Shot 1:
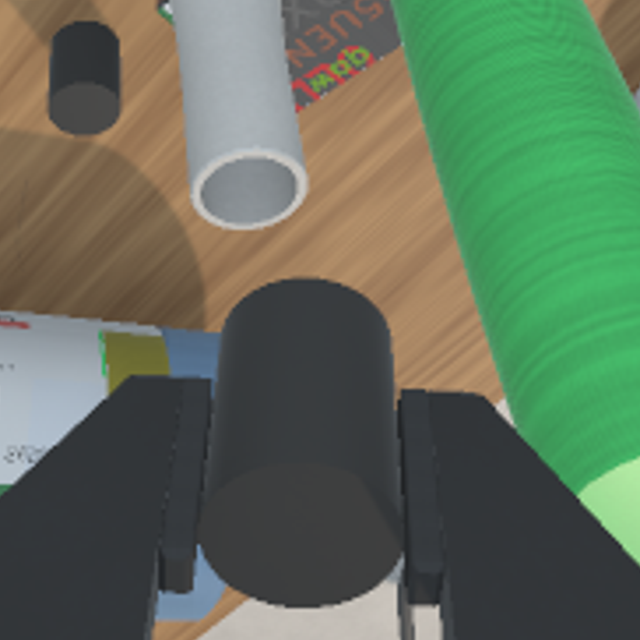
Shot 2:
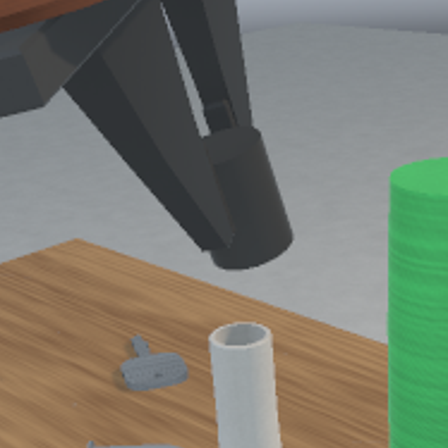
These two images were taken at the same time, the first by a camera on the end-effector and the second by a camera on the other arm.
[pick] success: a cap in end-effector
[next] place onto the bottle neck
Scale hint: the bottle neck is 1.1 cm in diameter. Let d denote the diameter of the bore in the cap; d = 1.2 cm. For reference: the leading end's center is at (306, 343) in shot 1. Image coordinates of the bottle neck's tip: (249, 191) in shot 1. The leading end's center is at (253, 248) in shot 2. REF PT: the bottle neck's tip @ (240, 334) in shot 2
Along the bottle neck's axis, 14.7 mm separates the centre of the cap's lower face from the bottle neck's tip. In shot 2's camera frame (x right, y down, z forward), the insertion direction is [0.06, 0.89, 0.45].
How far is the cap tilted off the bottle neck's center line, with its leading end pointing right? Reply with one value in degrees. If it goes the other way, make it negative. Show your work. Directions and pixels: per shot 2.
Leading end at (253, 248)
10 mm back along its center line: (235, 197)
If it were straight, that would be at (248, 192)
The difference has a component of 13.9 px left
At about 6.02 px/mm, that's 13.9 / 6.02 = 2.3 mm
Its tail end leans asin(2.3 / 10) = 13° that way, so its leading end points right
So: +13

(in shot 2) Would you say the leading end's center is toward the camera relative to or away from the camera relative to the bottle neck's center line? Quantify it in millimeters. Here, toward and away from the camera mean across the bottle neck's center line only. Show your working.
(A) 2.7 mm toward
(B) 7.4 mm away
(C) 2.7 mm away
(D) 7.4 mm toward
Shot 2: leading end at (253, 248), bottle neck at (240, 334)
Shot 1: leading end at (306, 343), bottle neck at (249, 191)
Let g be the gap along the axis, d the offset away from shot 2's camera, and s the offset to the right in shot 2
s ≈ 3.6 mm
In shot 2 it looks 14.5 mm out along the axis: 0.91 g + 0.42 d = 14.5
In shot 1 it looks 3.2 mm across the axis (right is positive): 0.99 d + 0.14 s = 3.2
Solving: g = 14.7 mm, d = 2.7 mm
So: C

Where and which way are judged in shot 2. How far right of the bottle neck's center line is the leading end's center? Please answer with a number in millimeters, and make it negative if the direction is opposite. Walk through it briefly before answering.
Leading end at (253, 248), bottle neck at (240, 334)
Gap along the axis ≈ 14.7 mm
Pushed straight on, it lands at (259, 326)
Its miss has a component of 20.2 px right
Scale that way ≈ 5.68 px/mm
Offset = 20.2 / 5.68 = 3.6 mm
So: +3.6

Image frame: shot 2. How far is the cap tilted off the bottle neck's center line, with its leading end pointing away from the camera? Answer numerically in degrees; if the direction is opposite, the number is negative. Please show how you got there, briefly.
Leading end at (253, 248)
10 mm back along its center line: (235, 197)
If it were straight, that would be at (248, 192)
The difference has a component of 1.8 px toward the camera
At about 1.76 px/mm, that's 1.8 / 1.76 = 1.0 mm
Its tail end leans asin(1.0 / 10) = 6° that way, so its leading end points away from the camera
So: +6
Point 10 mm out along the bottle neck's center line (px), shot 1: (260, 279)
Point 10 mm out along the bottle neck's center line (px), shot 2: (235, 281)
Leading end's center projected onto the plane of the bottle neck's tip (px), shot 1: (285, 209)

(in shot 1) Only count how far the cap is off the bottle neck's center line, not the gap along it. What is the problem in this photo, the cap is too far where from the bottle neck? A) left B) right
B

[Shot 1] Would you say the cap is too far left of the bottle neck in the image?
No
